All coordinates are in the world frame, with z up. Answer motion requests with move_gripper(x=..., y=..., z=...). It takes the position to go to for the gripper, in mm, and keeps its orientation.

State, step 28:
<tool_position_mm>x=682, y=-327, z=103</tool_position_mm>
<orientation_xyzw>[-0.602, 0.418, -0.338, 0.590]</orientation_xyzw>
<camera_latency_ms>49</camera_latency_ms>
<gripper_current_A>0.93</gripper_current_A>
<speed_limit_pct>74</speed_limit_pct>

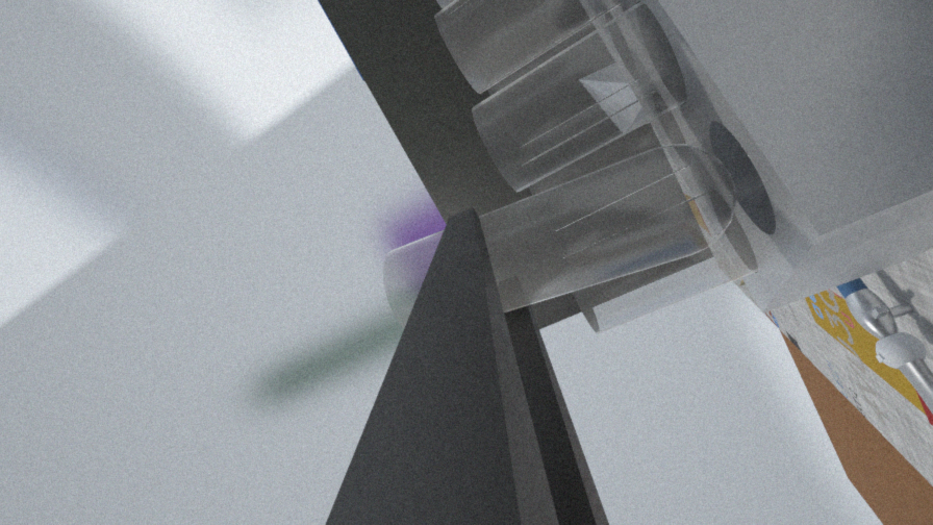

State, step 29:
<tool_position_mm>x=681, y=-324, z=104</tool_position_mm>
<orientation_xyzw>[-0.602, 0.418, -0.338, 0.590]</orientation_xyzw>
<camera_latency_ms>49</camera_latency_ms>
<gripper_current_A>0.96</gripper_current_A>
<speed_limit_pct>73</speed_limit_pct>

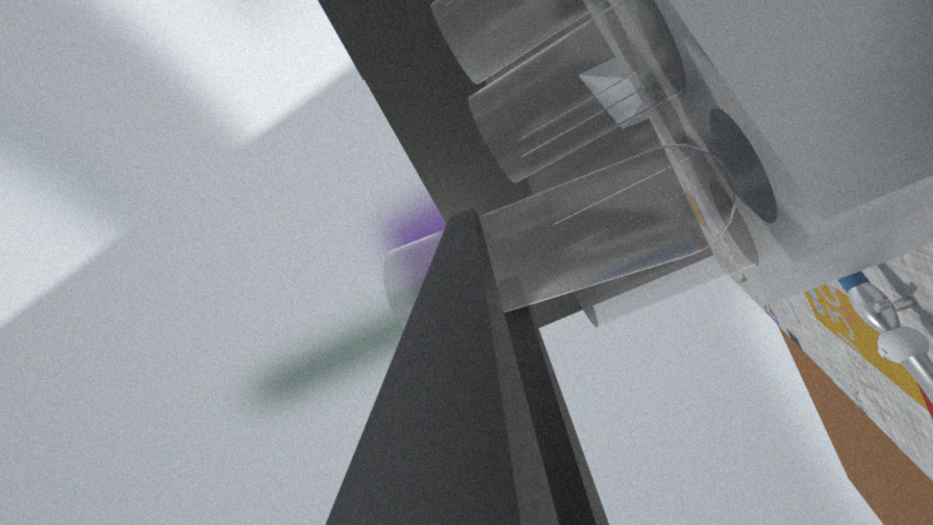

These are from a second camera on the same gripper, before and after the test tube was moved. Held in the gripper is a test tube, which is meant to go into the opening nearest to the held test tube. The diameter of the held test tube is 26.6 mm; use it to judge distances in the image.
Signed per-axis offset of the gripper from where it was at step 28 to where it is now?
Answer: x=-1, y=3, z=1
